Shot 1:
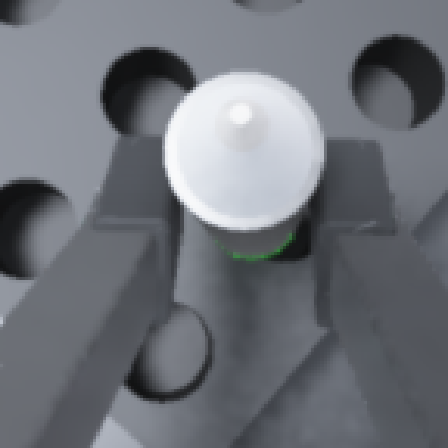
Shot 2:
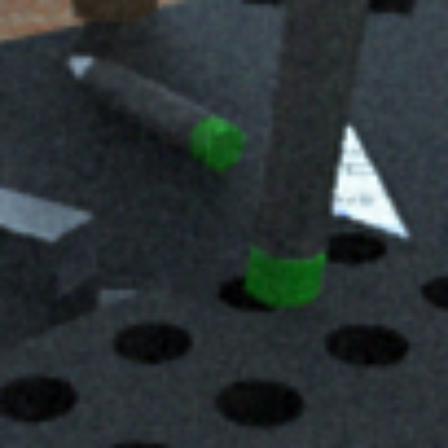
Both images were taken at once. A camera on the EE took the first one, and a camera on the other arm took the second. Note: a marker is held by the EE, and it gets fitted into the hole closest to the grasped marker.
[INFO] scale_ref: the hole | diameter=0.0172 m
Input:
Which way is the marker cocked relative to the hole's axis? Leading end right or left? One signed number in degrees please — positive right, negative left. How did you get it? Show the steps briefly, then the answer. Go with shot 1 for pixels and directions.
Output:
Leading end at [251, 212]
50 mm back along its center line: [248, 187]
If it were straight, that would be at [278, 186]
The difference has a component of 29.3 px left
At about 7.46 px/mm, that's 29.3 / 7.46 = 3.9 mm
Its tail end leans asin(3.9 / 50) = 4° that way, so its leading end points right
=> 4
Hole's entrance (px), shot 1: [283, 213]
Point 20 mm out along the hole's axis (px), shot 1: [295, 204]
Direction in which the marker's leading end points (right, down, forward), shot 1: [0.00, 0.16, 0.99]
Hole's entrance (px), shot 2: [256, 292]
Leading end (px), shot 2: [281, 291]
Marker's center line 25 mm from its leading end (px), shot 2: [298, 185]
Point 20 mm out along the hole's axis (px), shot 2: [260, 209]
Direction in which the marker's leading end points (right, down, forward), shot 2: [-0.01, 0.80, 0.60]
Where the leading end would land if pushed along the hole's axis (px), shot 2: [281, 293]
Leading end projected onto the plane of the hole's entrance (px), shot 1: [251, 213]
